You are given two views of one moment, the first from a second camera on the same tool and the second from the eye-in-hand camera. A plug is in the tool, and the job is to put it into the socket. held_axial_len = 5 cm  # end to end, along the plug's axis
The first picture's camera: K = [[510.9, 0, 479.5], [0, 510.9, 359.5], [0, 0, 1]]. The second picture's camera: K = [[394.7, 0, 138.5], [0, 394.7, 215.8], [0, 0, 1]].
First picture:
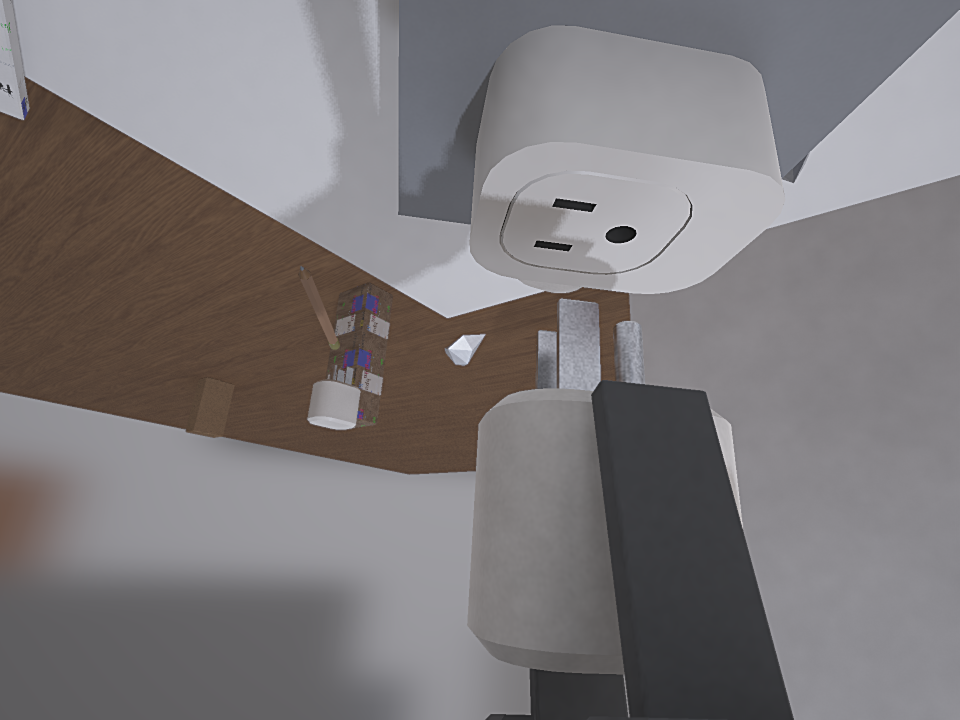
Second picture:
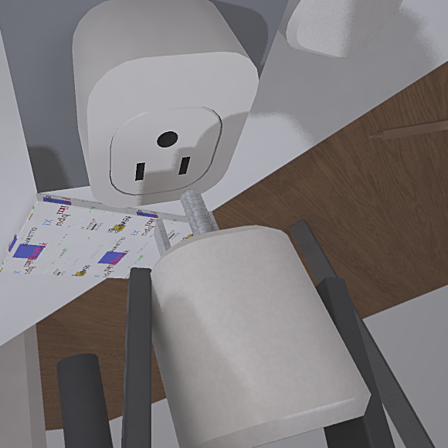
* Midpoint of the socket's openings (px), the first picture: [590, 230]
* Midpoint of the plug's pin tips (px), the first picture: [594, 321]
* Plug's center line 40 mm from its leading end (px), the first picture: [600, 575]
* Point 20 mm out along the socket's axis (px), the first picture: [592, 331]
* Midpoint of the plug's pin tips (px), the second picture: [185, 209]
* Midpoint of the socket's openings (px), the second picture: [164, 155]
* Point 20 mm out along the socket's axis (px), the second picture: [187, 216]
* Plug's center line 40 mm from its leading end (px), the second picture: [249, 382]
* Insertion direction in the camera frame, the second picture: [-0.23, -0.81, 0.55]
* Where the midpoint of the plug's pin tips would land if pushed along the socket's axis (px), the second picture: [164, 154]
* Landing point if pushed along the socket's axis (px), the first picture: [591, 231]
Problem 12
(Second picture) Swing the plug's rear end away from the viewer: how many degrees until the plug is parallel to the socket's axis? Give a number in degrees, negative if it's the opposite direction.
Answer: 0
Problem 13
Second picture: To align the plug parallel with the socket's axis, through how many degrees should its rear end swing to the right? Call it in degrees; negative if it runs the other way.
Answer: 0
